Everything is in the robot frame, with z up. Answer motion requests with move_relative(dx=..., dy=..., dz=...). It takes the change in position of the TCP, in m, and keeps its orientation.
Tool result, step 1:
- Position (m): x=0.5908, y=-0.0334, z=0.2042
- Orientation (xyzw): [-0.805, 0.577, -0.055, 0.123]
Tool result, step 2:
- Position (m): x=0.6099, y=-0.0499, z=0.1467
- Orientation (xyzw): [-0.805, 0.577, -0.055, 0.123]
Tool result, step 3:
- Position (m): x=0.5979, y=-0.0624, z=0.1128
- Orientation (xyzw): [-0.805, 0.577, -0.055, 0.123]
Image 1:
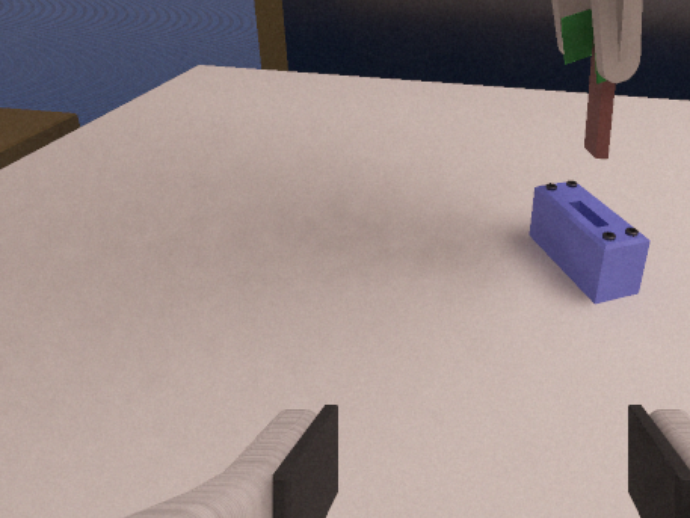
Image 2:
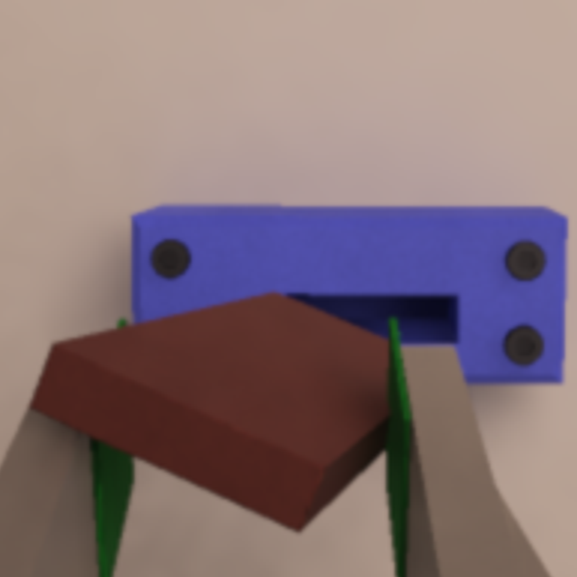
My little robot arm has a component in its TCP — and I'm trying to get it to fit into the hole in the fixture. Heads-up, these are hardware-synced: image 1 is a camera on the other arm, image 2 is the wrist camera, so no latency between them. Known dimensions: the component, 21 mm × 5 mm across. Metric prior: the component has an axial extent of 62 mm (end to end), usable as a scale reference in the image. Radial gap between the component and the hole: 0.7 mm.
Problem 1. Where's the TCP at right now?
x=0.5979, y=-0.0624, z=0.1128
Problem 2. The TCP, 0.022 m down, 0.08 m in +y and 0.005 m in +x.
move_relative(dx=0.0050, dy=0.0800, dz=-0.0220)
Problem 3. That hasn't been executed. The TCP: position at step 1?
x=0.5908, y=-0.0334, z=0.2042
